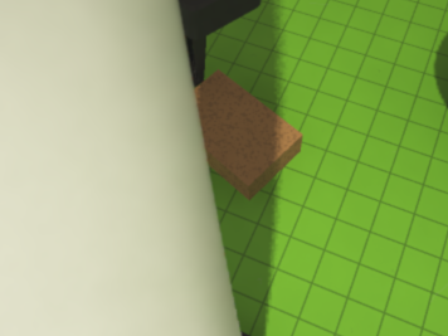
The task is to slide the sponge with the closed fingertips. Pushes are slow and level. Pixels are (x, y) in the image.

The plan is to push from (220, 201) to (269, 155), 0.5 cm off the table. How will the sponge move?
It slides, and turns counterclockwise by about 40° (seen from above).
